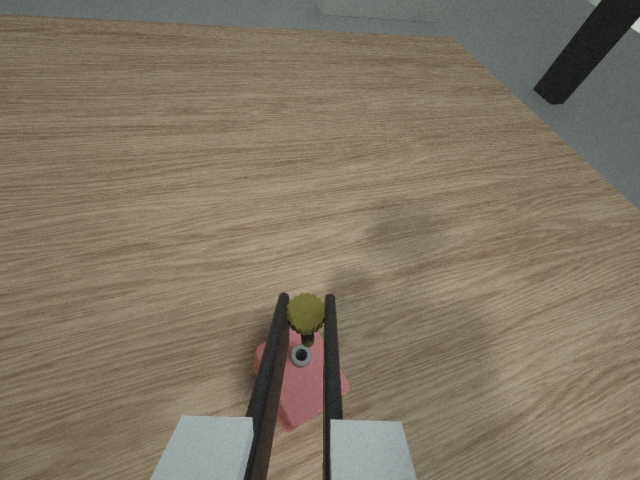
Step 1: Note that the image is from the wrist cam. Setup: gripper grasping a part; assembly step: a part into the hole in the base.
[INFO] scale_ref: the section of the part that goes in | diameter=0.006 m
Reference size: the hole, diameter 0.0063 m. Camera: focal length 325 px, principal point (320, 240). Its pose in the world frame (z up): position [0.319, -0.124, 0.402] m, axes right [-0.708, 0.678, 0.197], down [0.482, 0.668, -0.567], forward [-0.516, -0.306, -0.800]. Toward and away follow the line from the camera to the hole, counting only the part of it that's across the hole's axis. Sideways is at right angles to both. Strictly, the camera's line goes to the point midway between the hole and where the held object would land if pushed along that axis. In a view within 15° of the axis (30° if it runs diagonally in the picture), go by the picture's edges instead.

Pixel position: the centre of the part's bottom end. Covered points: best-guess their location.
(307, 341)
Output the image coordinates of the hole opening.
(301, 354)
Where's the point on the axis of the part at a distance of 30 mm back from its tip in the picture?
(306, 316)
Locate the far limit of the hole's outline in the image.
(304, 349)
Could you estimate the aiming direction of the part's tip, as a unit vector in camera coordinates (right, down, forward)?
[-0.01, 0.56, 0.83]
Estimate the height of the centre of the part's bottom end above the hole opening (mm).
24.3 mm
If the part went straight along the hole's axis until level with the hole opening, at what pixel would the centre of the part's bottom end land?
(299, 356)
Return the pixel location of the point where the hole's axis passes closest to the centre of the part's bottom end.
(309, 339)
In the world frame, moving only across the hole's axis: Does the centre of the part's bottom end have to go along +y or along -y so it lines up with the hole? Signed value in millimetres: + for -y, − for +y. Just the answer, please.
0.0
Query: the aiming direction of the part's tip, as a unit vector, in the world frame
[-0.15, 0.12, -0.98]
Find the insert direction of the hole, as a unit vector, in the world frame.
[0.00, 0.00, -1.00]
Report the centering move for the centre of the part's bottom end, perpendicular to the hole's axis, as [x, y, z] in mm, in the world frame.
[-1.1, 0.0, 0.0]
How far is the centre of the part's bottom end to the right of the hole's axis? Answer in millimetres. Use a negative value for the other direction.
-0.3
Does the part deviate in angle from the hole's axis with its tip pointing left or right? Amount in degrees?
right, 9°
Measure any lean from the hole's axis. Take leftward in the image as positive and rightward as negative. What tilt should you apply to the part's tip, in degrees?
9°
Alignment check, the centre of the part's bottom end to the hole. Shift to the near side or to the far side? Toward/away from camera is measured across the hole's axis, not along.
far side
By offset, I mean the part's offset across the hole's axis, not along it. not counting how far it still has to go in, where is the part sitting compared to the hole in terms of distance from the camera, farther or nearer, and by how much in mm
nearer, 1.0 mm
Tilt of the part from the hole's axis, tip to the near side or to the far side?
far side
